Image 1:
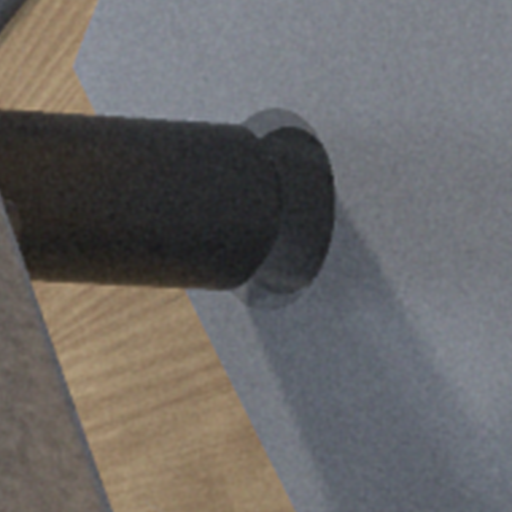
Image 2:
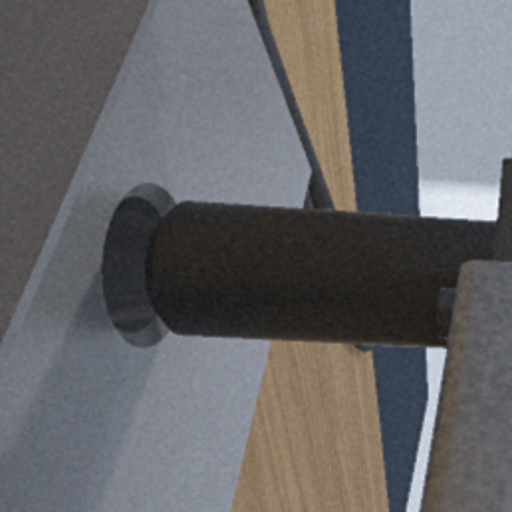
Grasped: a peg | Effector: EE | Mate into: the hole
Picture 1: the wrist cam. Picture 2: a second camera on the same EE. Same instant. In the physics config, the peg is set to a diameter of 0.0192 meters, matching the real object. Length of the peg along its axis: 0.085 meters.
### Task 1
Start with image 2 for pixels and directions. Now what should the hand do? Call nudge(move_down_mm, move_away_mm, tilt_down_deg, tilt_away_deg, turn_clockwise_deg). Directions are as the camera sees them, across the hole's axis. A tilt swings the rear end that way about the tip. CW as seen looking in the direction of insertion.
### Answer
nudge(-0.1, 0.0, 0, 0, 0)
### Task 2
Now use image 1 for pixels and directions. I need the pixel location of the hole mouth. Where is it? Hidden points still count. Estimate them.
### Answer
(264, 209)
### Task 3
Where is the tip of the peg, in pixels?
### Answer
(239, 208)
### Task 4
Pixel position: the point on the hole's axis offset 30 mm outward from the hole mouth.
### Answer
(11, 194)
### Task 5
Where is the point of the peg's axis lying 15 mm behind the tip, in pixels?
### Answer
(113, 200)
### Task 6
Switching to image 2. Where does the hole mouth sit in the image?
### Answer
(150, 265)
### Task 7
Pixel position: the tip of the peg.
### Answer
(173, 267)
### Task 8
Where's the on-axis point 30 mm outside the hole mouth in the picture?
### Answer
(366, 278)
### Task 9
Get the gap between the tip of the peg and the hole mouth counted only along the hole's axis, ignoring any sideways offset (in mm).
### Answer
3.1
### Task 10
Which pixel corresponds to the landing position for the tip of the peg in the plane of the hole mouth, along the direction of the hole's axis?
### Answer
(150, 266)
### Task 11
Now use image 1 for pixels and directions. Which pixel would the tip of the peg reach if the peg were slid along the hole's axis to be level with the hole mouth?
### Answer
(265, 209)
